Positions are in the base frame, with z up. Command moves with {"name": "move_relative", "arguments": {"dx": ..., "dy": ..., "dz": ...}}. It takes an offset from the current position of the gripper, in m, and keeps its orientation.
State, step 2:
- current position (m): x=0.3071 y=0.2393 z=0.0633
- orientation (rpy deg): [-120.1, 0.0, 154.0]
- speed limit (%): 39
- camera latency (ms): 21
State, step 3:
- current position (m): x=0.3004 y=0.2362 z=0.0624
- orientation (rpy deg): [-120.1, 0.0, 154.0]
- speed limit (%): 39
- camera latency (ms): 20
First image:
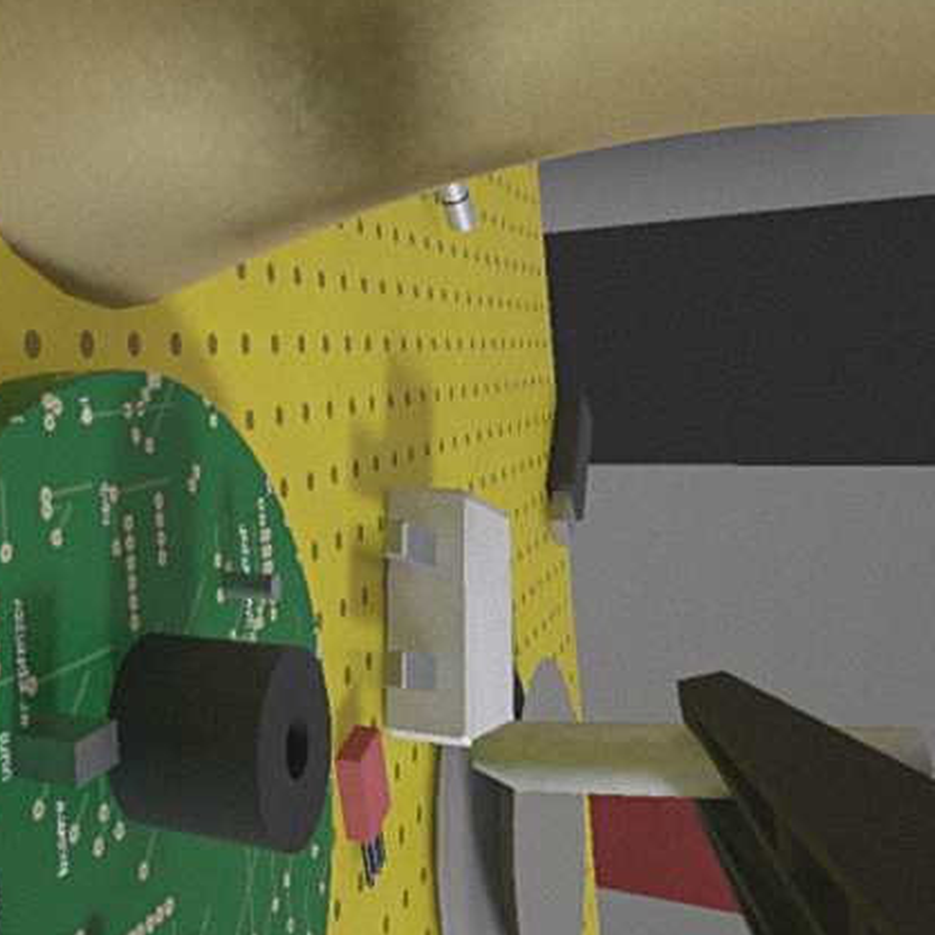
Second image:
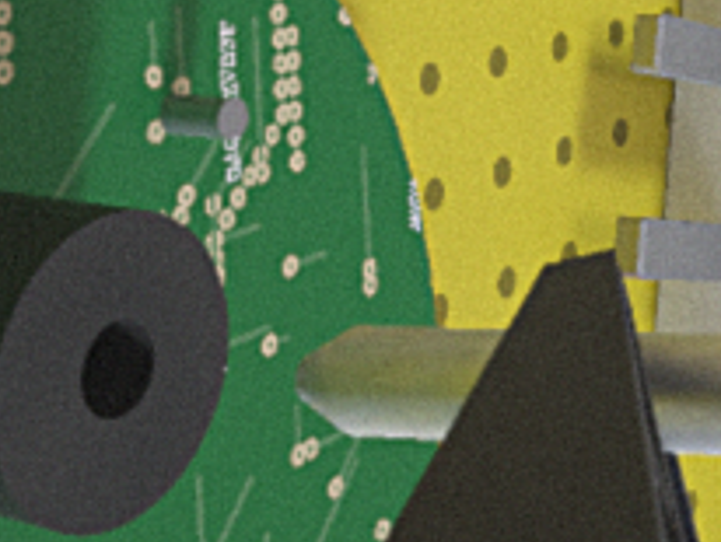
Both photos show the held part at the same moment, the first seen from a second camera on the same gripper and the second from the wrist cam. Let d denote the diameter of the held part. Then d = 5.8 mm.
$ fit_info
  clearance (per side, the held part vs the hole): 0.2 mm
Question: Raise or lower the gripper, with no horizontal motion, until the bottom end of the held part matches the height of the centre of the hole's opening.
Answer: {"name": "move_relative", "arguments": {"dx": 0.0000, "dy": 0.0000, "dz": -0.0174}}
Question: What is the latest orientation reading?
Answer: [-120.1, 0.0, 154.0]
